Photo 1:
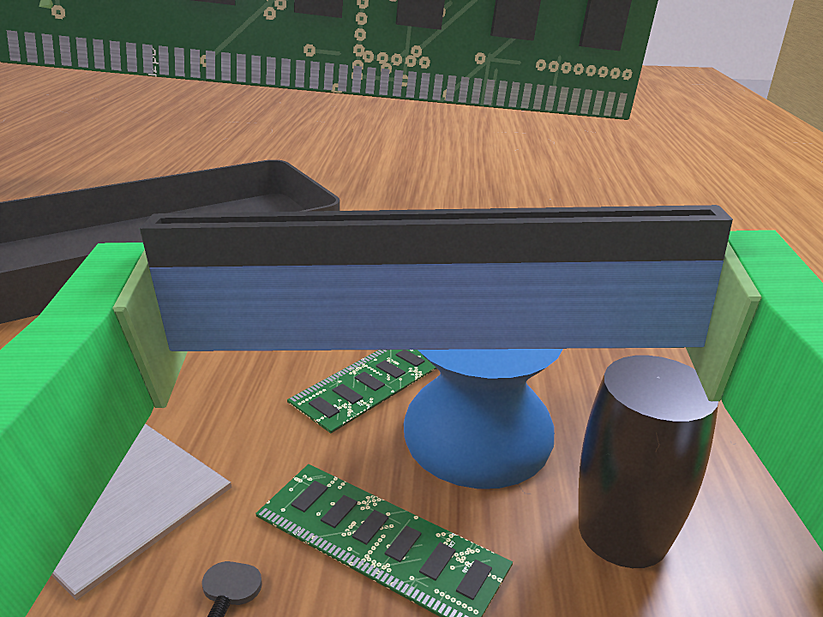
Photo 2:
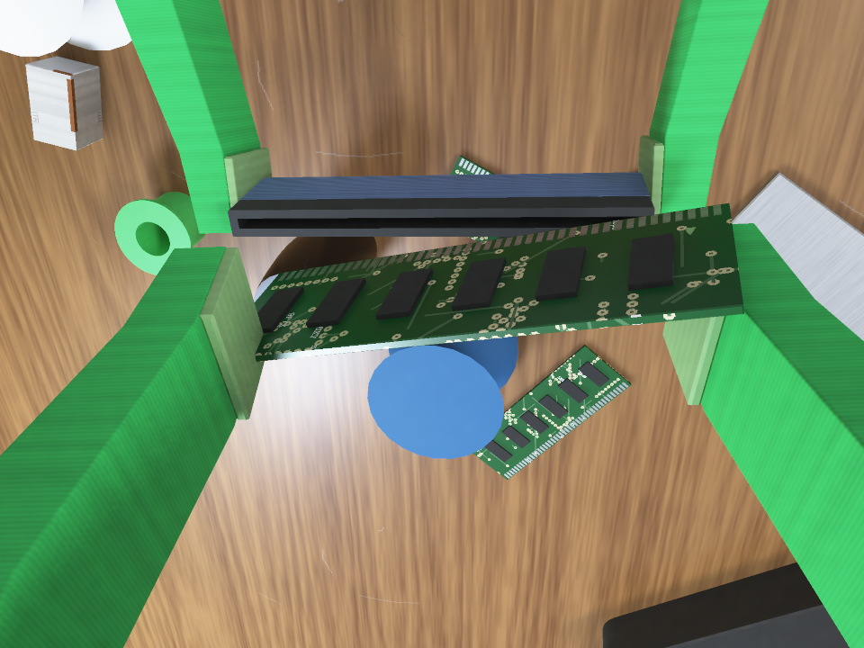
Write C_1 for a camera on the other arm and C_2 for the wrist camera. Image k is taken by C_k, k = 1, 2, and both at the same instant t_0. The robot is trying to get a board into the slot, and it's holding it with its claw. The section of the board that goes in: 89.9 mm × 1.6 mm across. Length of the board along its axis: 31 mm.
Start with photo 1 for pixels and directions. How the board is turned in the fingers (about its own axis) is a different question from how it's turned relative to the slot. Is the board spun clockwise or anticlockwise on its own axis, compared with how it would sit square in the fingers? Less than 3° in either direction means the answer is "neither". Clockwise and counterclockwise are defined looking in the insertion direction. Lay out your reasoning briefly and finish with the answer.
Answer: Across its leading end, its midline runs from (20, 63) to (614, 118)
Square in the fingers, that would run from (54, 56) to (641, 130)
So it's rolled about 15° anticlockwise
Final answer: Anticlockwise
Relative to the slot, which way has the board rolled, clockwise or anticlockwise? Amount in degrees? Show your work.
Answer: Across its leading end, its midline runs from (20, 63) to (614, 118)
Matched to the slot, that would run from (50, 57) to (639, 129)
So it's rolled about 13° anticlockwise
Final answer: Anticlockwise, 13°
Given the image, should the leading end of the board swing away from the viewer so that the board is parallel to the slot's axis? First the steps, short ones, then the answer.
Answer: Leading end at (348, 93)
10 mm back along its center line: (353, 19)
If it were straight, that would be at (342, 19)
The difference has a component of 0.7 px away from the viewer
At about 0.9 px/mm, that's 0.7 / 0.9 = 0.8 mm
Its tail end leans asin(0.8 / 10) = 5° that way, so its leading end points toward the viewer
Final answer: Yes
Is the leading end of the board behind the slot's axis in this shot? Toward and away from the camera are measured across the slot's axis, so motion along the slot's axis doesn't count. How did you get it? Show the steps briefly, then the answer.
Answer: Photo 1: leading end at (348, 93), slot at (431, 216)
Photo 2: leading end at (476, 245), slot at (432, 222)
Let g be the gap along the axis, d the offset away from photo 1's camera, and s the offset to the right in photo 1
s ≈ -11.9 mm
In photo 1 it looks 17.8 mm out along the axis: 0.93 g + 0.37 d + 0.02 s = 17.8
In photo 2 it looks 1.1 mm out along the axis: 0.39 g + 0.82 d + 0.41 s = 1.1
Solving: g = 20.3 mm, d = -2.4 mm
Final answer: No
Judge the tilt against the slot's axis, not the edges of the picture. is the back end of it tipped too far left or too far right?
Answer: right
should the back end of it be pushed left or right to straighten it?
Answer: left
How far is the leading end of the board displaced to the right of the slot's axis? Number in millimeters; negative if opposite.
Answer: -11.9
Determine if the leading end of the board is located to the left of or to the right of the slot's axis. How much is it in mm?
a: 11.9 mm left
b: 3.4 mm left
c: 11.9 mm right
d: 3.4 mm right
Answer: a
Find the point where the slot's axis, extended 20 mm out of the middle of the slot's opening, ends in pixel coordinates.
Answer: (429, 90)
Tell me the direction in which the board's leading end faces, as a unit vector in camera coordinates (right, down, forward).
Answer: [-0.11, 0.90, 0.41]
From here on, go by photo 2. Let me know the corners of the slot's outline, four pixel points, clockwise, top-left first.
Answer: (242, 218), (637, 216), (636, 227), (244, 228)
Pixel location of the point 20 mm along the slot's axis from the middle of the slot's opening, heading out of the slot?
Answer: (417, 260)
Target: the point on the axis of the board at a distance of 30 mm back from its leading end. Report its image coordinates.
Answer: (434, 336)
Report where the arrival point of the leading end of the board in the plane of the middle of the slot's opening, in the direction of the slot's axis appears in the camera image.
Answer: (484, 207)
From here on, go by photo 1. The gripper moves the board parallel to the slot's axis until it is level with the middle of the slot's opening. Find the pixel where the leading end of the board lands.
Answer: (357, 225)
